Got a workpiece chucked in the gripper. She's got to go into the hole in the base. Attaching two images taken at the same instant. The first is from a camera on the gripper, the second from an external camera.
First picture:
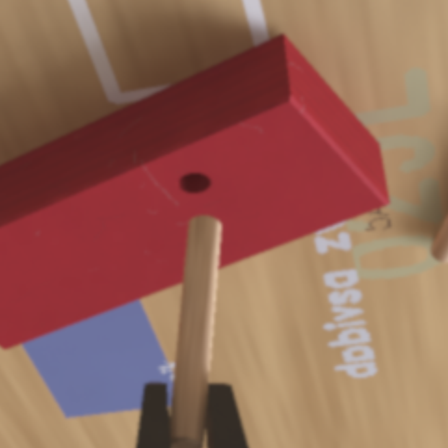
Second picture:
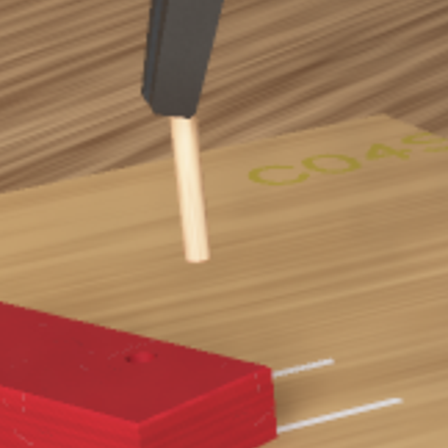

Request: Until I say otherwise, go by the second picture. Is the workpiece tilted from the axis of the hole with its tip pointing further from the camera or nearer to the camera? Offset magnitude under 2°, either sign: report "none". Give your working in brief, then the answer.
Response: If it were straight, the workpiece would be seen about 72° from end-on
It's seen about 79° from end-on
Its rear end leans 79 - 72 = 7° further from the camera, so its tip points nearer to the camera
Answer: nearer
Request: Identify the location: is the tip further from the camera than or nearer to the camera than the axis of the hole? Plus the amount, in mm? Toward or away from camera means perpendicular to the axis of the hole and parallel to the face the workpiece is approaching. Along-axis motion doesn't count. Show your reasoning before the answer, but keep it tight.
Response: The second picture: tip at (198, 260), hole at (140, 358)
The first picture: tip at (205, 222), hole at (194, 183)
Let g be the gap along the axis, d the offset away from the second picture's camera, and s the offset to the right in the second picture
s ≈ 10.4 mm
In the second picture it looks 14.2 mm out along the axis: 0.94 g + 0.33 d = 14.2
In the first picture it looks 1.1 mm across the axis (right is positive): -0.97 d + 0.23 s = 1.1
Solving: g = 14.6 mm, d = 1.3 mm
Answer: 1.3 mm further
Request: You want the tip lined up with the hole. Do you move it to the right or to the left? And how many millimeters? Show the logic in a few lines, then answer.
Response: Tip at (198, 260), hole at (140, 358)
Gap along the axis ≈ 14.6 mm
Pushed straight in, it lands at (206, 349)
Its miss has a component of 66.5 px to the right
Scale that way ≈ 6.39 px/mm
Offset = 66.5 / 6.39 = 10.4 mm
Answer: 10.4 mm left
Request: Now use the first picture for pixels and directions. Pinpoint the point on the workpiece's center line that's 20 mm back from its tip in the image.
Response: (192, 358)
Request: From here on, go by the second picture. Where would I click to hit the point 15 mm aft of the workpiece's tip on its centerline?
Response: (188, 166)
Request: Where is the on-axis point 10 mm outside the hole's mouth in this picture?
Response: (134, 297)
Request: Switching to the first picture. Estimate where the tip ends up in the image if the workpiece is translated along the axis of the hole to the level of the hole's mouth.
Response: (200, 135)
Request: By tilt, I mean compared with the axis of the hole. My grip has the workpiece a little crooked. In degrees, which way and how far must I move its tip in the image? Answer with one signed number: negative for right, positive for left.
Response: 7°
